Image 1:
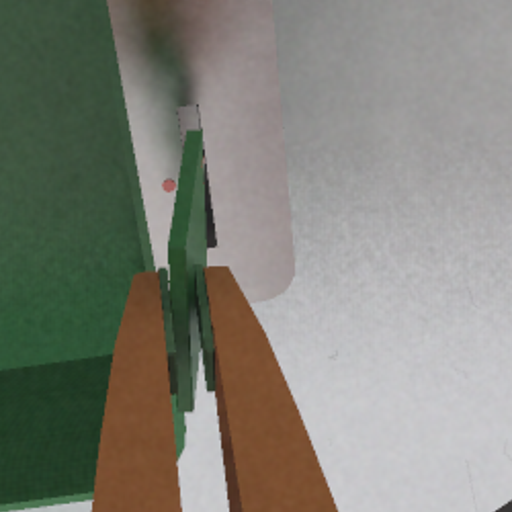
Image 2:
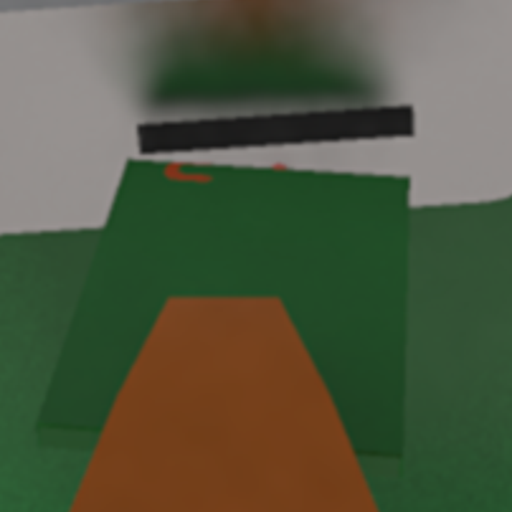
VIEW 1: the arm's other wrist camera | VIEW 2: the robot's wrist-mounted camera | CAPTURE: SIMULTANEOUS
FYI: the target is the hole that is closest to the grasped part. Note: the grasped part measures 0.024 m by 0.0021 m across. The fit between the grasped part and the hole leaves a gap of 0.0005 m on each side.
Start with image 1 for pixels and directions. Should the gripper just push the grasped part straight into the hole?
Not yet. Swing the grasped part's tail end 8 degrees right and 7 degrees farther from the camera, pivoting on its leading end. Twist it 5 degrees counterclockwise, as seen from its tail end. Move the grasped part 0.6 mm right and 0.8 mm farther from the camera. Then push it straight in.
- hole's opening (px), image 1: (198, 180)
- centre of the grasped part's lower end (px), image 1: (197, 207)
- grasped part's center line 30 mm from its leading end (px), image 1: (182, 325)
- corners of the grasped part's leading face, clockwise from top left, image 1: (186, 129), (202, 128), (207, 280), (193, 280)
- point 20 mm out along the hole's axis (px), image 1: (210, 261)
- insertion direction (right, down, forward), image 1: [-0.04, -0.65, 0.76]
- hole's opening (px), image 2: (275, 130)
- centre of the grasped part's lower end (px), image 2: (267, 176)
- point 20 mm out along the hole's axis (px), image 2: (277, 236)
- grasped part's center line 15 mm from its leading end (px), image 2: (247, 287)
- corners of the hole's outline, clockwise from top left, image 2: (136, 124), (413, 104), (415, 136), (139, 155)
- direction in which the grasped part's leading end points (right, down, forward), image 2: [0.13, -0.40, 0.91]
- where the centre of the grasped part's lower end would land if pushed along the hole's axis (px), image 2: (267, 137)
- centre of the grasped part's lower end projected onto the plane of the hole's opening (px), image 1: (193, 176)
